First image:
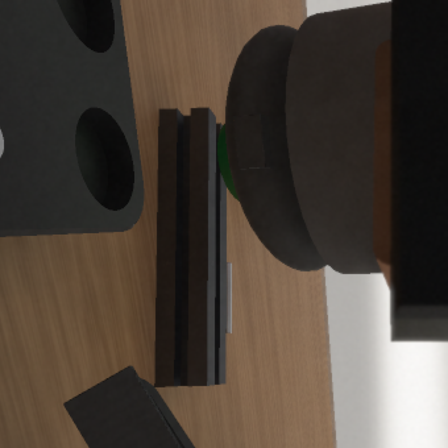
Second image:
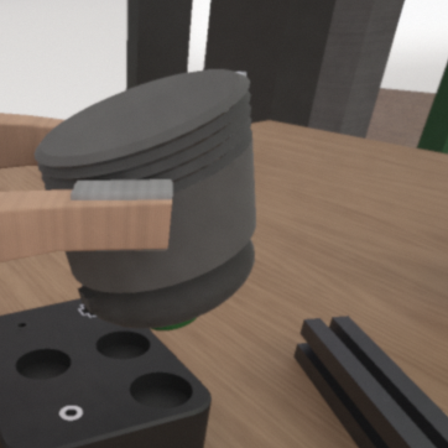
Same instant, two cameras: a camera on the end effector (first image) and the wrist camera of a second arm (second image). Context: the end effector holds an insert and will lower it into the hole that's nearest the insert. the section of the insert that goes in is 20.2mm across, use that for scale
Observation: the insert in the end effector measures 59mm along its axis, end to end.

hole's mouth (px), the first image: (107, 160)
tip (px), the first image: (241, 162)
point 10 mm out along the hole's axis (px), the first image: (150, 159)
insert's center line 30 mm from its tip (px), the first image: (362, 152)
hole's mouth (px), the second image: (160, 389)
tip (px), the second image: (171, 313)
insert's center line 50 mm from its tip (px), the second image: (141, 151)
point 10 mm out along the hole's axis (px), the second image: (162, 366)
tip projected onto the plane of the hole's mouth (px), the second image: (165, 390)
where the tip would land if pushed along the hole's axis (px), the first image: (111, 166)
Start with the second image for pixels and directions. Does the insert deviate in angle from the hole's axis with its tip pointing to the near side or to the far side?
far side
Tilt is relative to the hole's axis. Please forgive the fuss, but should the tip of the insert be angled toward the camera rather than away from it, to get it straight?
Yes
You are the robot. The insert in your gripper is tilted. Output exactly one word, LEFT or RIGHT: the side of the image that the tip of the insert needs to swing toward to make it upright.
LEFT
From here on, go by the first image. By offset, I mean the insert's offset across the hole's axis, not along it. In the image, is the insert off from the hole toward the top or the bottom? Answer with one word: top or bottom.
bottom
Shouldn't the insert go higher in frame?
Yes
